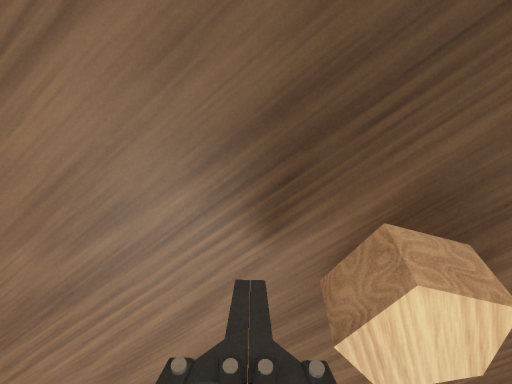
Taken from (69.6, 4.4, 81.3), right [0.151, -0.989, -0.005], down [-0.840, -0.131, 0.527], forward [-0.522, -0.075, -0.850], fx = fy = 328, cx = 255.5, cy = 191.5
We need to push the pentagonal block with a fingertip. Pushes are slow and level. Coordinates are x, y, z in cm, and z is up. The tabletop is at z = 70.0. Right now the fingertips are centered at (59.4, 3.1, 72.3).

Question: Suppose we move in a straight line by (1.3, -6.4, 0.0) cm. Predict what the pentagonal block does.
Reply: It slides, and turns clockwise by about 30° (seen from above).

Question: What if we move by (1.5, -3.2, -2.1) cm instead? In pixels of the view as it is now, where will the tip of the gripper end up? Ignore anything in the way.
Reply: (327, 237)

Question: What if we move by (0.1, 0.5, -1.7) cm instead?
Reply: (240, 257)

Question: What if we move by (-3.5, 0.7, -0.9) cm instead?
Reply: (225, 325)
